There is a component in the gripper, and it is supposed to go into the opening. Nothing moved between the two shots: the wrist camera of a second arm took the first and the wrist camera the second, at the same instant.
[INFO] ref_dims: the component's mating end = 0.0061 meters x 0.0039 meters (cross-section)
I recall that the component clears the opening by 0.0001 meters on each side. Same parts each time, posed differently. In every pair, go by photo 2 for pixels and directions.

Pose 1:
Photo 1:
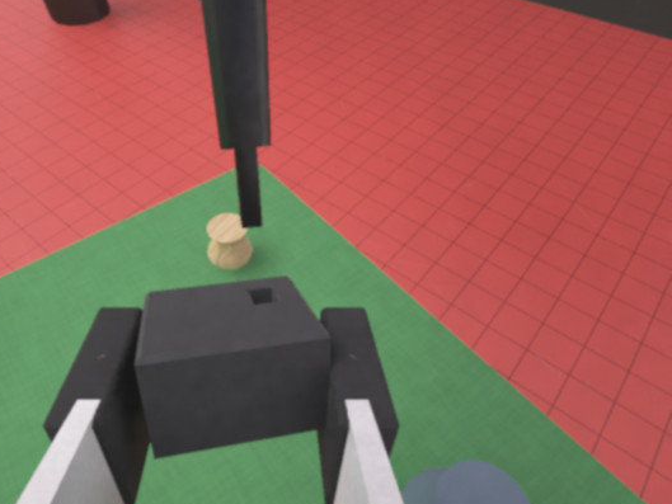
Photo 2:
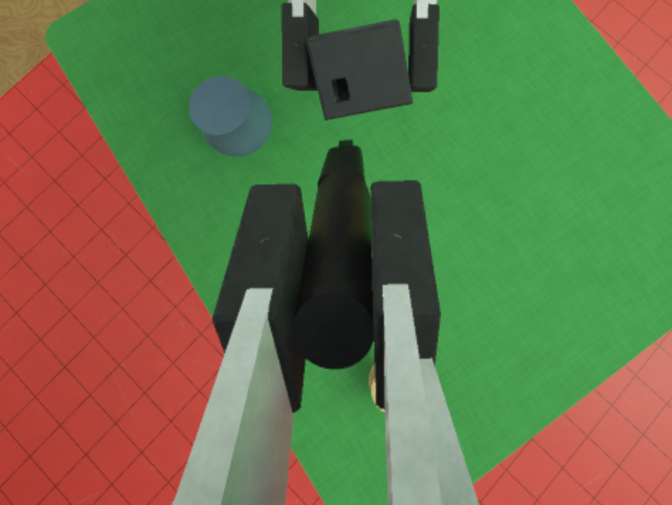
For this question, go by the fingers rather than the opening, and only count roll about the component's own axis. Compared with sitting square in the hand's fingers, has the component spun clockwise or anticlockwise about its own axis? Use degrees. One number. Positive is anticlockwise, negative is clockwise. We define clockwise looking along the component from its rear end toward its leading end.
4
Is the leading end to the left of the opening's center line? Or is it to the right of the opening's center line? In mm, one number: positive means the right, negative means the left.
1.8
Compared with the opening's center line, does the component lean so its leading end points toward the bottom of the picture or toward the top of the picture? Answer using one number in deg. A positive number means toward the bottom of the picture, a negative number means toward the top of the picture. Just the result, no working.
1
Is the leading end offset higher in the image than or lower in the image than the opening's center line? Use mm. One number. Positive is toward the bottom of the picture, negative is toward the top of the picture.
15.0

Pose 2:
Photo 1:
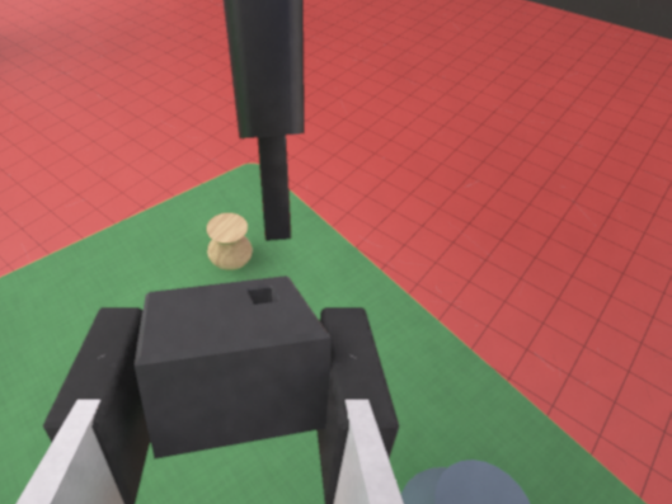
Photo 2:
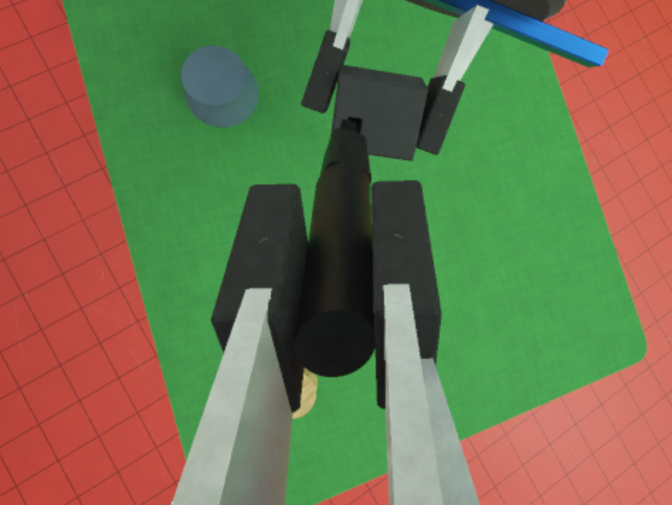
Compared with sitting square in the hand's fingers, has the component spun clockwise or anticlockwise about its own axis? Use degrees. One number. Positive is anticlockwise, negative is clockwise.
-21
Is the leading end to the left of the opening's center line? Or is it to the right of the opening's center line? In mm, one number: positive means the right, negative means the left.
-2.1
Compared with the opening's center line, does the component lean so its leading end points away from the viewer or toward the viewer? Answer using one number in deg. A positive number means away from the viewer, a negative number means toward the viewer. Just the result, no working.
-2
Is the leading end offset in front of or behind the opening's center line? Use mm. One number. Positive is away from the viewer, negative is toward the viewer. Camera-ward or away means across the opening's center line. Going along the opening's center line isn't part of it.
-2.4

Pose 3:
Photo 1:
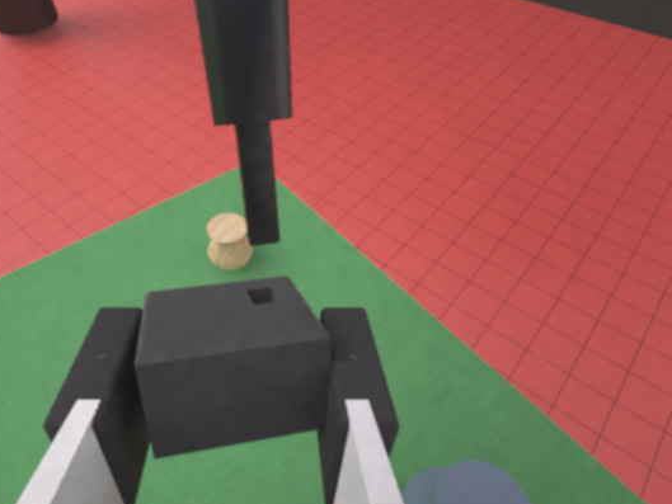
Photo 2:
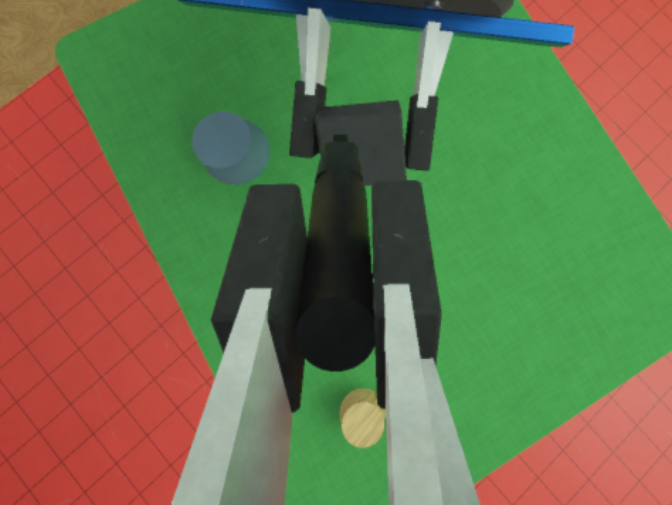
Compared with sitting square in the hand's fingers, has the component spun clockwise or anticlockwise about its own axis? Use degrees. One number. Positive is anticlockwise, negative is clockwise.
-2
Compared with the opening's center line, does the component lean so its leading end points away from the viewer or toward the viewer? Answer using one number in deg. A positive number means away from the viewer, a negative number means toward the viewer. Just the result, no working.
1
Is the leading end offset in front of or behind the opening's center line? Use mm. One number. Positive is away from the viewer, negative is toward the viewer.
-10.3

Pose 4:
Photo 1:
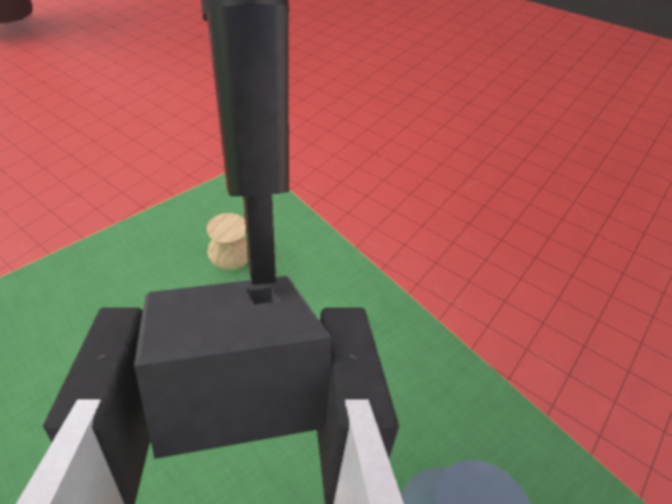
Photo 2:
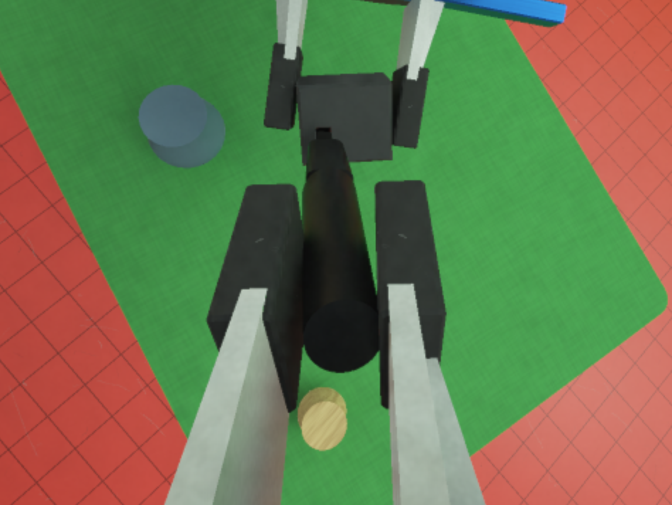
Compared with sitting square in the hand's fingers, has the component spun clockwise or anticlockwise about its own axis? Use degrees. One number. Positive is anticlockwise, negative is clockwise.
-4
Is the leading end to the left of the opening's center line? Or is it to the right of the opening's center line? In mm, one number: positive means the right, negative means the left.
0.0
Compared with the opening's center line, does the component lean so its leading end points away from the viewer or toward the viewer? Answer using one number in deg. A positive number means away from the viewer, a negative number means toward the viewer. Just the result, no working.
-1
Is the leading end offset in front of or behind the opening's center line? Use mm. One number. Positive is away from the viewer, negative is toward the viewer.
0.0

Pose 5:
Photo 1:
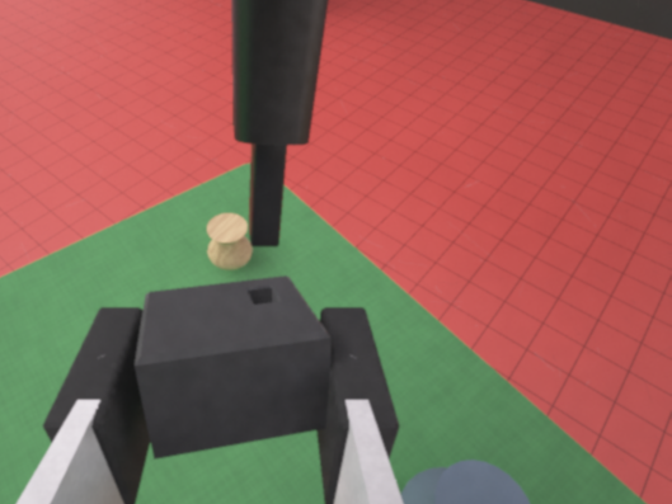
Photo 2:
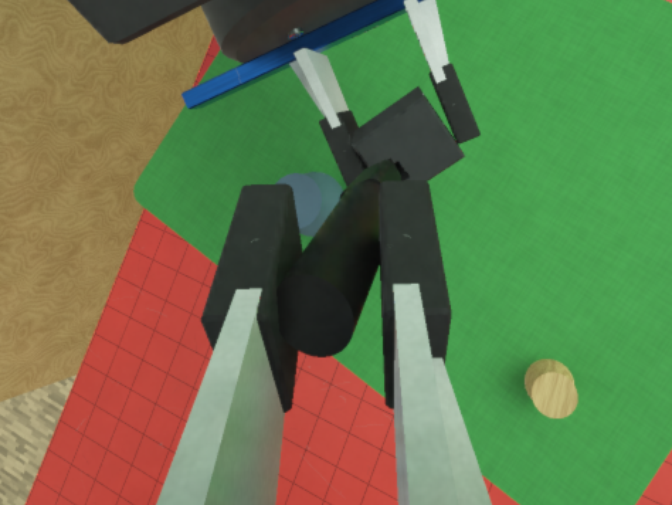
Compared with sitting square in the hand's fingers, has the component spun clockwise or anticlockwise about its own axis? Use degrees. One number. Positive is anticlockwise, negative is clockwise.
27
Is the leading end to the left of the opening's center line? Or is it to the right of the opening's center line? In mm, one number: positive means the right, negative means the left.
-2.1
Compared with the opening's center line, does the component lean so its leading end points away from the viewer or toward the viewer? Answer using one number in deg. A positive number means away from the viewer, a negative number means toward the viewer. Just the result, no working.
8
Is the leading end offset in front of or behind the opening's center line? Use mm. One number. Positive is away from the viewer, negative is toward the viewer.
-5.5

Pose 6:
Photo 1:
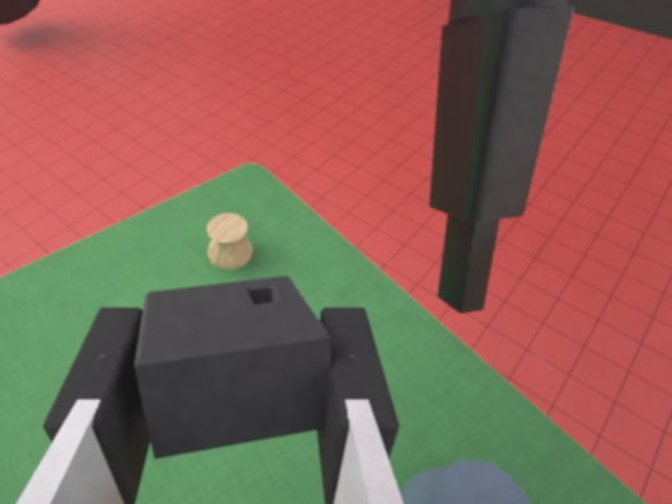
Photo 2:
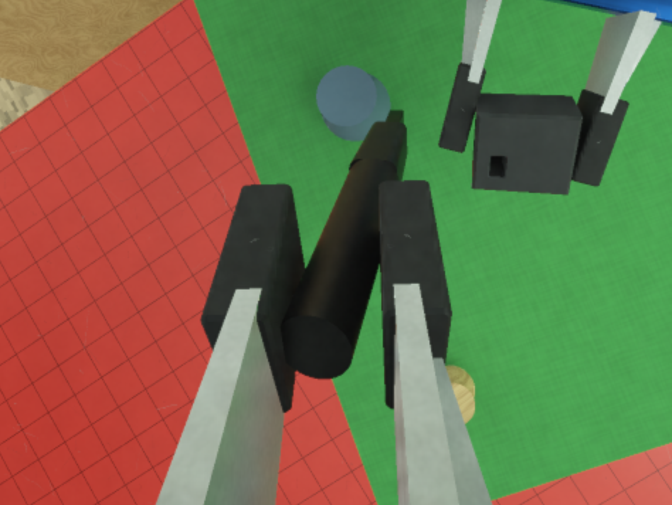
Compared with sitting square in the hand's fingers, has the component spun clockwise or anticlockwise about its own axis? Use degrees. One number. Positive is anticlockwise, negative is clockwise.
1
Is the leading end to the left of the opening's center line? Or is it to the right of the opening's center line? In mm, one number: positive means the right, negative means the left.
-28.1
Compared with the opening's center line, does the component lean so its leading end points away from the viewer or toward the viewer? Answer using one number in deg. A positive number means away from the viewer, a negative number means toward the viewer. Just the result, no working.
1
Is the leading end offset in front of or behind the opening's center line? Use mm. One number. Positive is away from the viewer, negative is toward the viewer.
-10.0
